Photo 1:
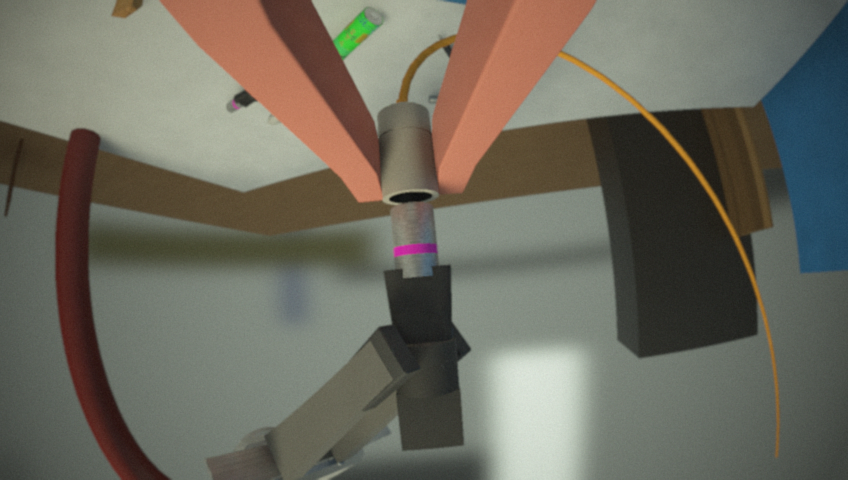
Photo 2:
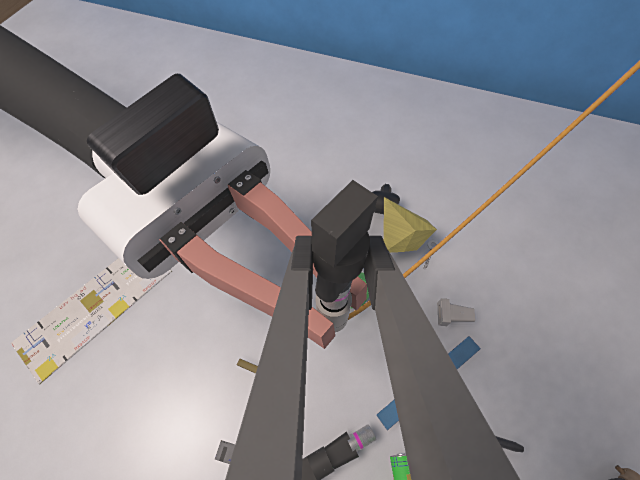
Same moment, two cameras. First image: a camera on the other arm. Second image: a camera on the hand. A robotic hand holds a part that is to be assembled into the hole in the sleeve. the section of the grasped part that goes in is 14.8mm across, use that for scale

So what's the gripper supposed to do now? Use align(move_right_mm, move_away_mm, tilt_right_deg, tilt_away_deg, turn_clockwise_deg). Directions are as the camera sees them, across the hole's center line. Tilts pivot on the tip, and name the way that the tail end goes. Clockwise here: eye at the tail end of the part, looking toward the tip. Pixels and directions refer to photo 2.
align(0.0, 0.0, 0, 0, 0)
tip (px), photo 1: (411, 207)
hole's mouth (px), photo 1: (410, 197)
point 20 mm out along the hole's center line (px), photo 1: (416, 255)
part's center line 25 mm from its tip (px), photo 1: (418, 280)
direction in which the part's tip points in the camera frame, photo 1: [-0.09, -0.99, 0.13]
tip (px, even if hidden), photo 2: (334, 296)
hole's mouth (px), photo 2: (333, 298)
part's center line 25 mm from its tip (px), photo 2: (336, 278)
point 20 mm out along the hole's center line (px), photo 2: (335, 284)
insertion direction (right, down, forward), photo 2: [0.00, 0.49, 0.87]
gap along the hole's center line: 3 mm
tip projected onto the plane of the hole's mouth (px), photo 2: (333, 298)
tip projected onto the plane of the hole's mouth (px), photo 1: (410, 197)
